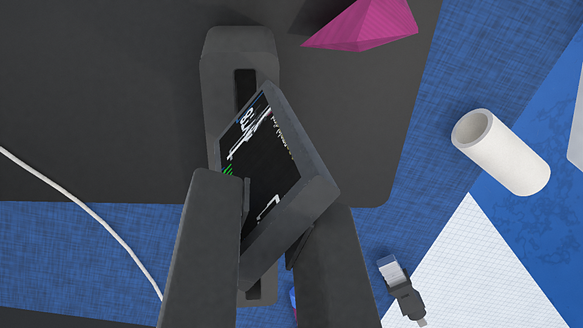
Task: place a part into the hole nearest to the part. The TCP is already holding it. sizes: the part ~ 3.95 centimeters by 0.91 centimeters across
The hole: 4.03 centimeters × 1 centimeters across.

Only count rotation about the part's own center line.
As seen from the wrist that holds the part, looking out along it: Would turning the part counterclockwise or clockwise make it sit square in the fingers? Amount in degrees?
counterclockwise, 22 degrees
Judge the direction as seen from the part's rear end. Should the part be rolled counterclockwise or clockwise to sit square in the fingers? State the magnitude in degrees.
counterclockwise, 22 degrees
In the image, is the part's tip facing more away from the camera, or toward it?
away
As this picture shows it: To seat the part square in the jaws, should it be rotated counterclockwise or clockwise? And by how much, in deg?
counterclockwise, 22 degrees
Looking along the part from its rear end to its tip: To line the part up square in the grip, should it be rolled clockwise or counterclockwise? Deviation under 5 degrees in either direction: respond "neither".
counterclockwise
